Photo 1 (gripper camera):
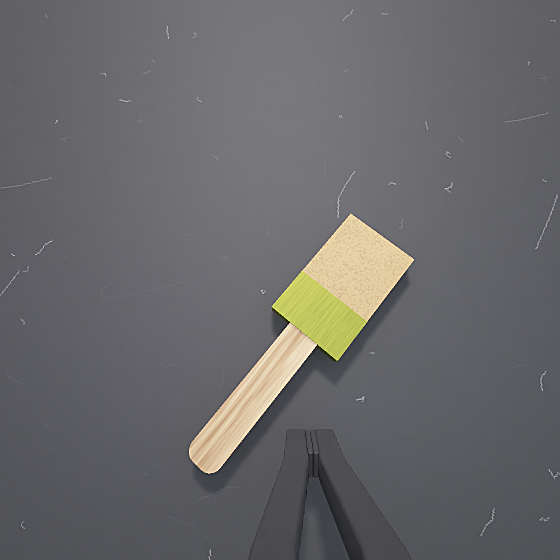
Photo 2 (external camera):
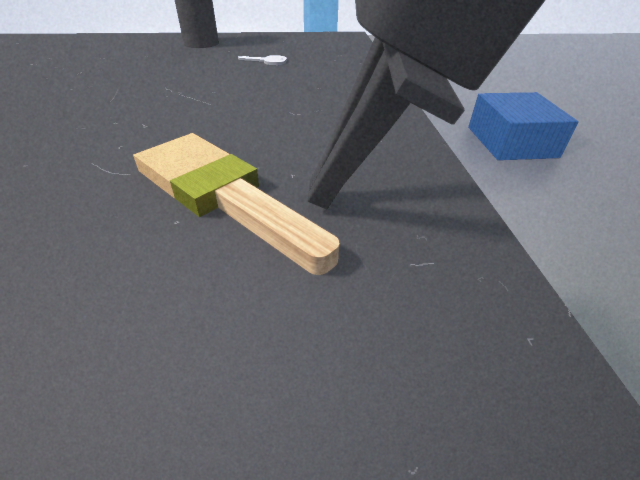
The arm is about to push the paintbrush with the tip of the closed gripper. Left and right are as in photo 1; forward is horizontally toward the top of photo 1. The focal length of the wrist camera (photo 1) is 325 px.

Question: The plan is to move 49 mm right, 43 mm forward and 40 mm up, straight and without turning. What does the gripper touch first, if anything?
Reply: Nothing
